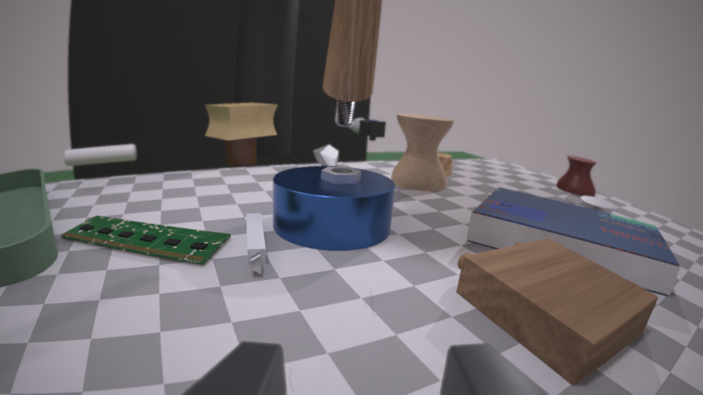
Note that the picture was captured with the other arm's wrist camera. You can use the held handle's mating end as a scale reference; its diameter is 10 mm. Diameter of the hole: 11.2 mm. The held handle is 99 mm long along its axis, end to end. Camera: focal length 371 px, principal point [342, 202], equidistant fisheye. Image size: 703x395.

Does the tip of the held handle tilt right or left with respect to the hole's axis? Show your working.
Tip at [343, 121]
50 mm back along its center line: [354, 39]
If it were straight, that would be at [349, 32]
The difference has a component of 5.0 px right
At about 1.96 px/mm, that's 5.0 / 1.96 = 2.6 mm
Its top leans asin(2.6 / 50) = 3° that way, so its tip points left
So: left

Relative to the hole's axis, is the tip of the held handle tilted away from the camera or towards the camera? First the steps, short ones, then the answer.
If it were straight, the held handle would be seen about 85° from end-on
It's seen about 55° from end-on
Its top leans 85 - 55 = 30° towards the camera, so its tip points away from the camera
So: away
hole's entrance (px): [341, 170]
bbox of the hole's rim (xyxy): [330, 168, 352, 173]
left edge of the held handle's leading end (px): [335, 121]
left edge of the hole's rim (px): [330, 169]
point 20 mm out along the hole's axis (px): [343, 131]
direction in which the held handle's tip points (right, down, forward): [-0.10, 0.67, 0.74]
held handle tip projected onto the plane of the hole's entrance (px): [341, 161]
